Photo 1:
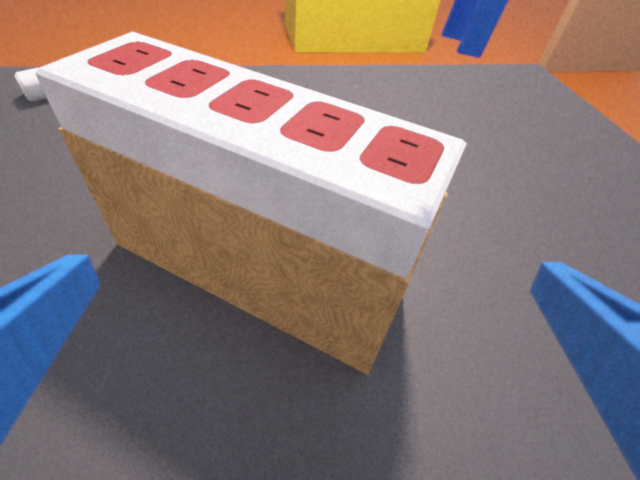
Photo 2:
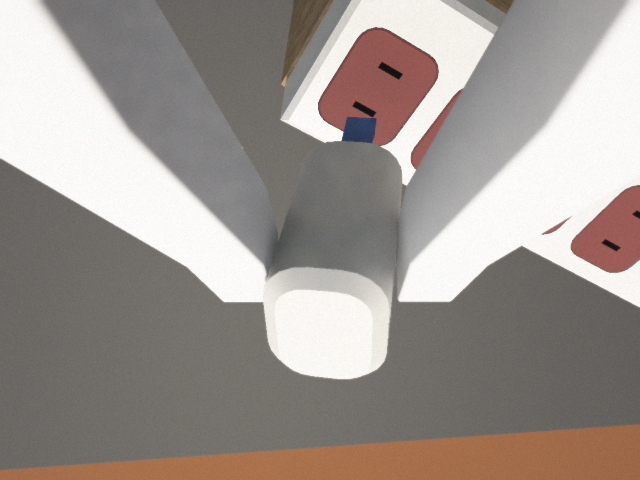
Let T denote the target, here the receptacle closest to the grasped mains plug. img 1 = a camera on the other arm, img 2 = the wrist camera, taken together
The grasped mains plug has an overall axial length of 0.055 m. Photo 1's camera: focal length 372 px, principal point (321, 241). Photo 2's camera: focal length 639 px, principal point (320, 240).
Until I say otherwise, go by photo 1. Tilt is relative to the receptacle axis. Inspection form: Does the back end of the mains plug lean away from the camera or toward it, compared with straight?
The back end leans 6° away from the camera.
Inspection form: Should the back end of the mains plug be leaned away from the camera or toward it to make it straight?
The back end should be leaned 6° toward the camera.
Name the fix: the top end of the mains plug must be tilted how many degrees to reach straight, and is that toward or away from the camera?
6 degrees toward the camera
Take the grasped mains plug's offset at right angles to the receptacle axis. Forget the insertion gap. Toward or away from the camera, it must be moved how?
Away from the camera
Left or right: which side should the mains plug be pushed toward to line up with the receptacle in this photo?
left
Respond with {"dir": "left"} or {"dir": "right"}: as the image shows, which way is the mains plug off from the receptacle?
{"dir": "right"}
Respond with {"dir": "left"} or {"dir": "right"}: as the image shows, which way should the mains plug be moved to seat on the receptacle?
{"dir": "left"}
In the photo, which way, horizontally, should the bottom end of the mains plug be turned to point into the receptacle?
Right
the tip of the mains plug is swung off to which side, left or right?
left
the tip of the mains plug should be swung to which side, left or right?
right
